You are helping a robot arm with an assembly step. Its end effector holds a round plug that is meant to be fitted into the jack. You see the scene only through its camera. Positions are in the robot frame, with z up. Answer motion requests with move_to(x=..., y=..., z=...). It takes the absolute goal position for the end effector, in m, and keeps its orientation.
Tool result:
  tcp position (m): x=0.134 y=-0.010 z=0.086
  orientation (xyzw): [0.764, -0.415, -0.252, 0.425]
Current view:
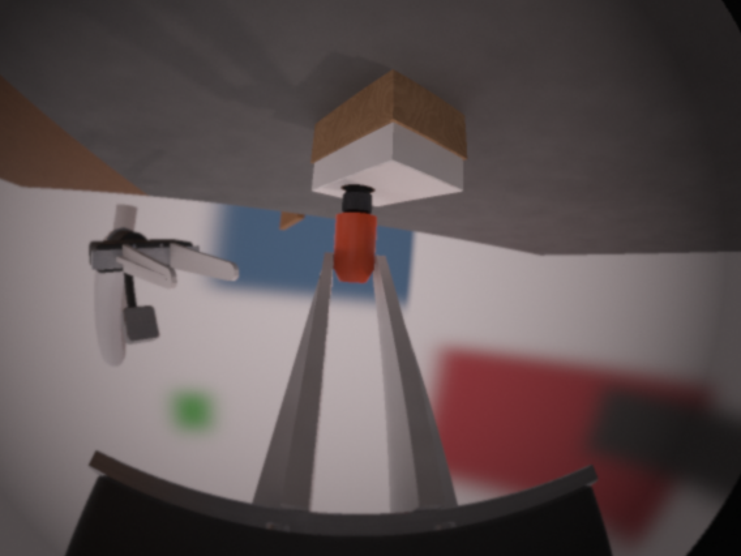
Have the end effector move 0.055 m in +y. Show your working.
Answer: Now at x=0.134 y=-0.010 z=0.086
Move by x=0.000 y=0.055 z=0.000
x: 0.134 + 0.000 = 0.134
y: -0.010 + 0.055 = 0.045
z: 0.086 + 0.000 = 0.086
Answer: move_to(x=0.134, y=0.045, z=0.086)
